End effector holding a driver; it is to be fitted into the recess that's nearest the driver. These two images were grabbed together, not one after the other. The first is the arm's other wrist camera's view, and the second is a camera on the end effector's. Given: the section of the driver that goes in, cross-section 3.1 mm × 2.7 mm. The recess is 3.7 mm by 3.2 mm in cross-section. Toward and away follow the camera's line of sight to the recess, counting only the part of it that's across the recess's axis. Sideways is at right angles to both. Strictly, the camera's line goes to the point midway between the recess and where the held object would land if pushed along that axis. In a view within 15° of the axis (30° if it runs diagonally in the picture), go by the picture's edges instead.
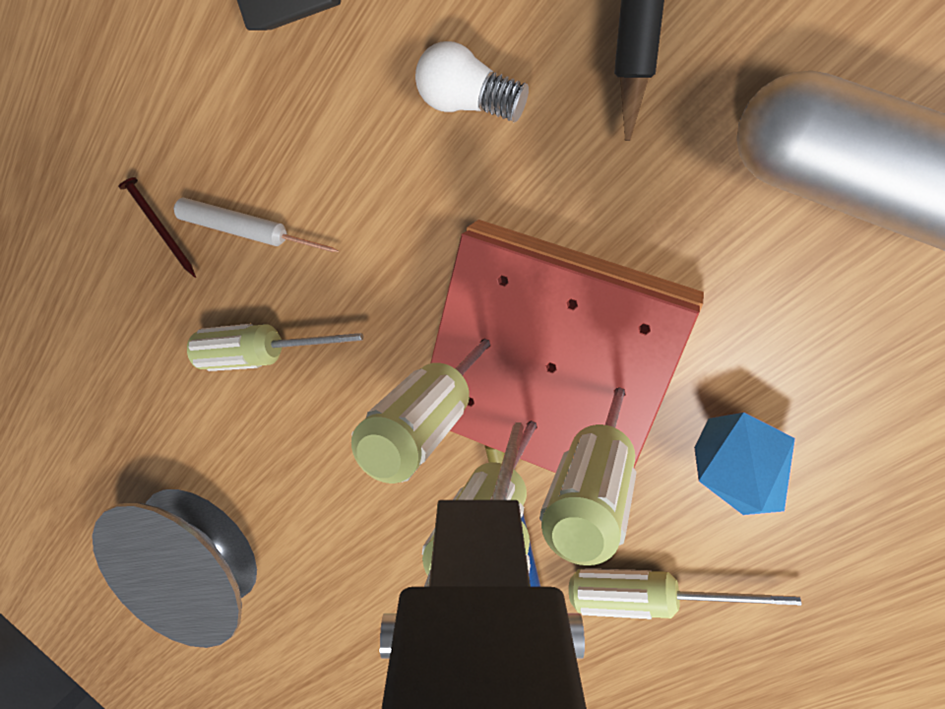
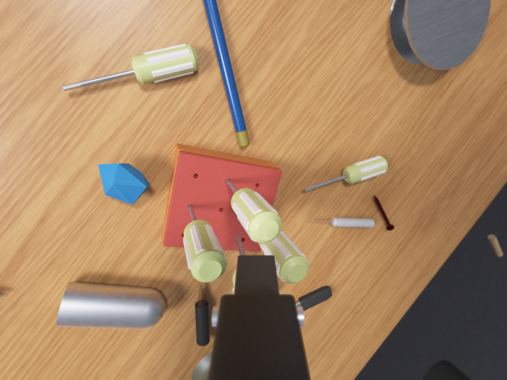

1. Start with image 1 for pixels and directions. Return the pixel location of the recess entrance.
(551, 367)
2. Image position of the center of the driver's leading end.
(518, 426)
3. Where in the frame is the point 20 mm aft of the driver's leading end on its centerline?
(507, 467)
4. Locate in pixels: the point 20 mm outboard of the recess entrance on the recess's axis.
(537, 390)
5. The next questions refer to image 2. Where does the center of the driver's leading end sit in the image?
(236, 235)
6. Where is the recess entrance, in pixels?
(221, 210)
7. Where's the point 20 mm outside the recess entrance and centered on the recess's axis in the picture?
(227, 221)
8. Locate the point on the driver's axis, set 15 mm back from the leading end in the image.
(240, 246)
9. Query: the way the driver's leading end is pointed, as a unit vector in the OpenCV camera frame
[-0.20, -0.27, 0.94]
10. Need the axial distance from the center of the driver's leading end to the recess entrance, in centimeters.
4.4
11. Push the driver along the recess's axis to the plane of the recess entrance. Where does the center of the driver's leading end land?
(221, 209)
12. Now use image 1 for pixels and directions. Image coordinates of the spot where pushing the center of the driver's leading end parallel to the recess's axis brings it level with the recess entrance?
(551, 370)
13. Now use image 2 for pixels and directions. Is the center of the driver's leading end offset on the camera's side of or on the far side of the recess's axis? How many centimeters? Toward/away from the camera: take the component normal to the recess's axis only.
0.1 cm to the camera's side
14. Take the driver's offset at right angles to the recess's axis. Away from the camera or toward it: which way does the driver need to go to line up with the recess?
away
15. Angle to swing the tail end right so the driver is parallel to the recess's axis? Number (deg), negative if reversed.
5
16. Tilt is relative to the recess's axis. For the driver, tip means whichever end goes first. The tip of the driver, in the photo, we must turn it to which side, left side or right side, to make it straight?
left
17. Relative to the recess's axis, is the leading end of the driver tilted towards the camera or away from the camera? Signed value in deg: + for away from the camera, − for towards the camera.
6
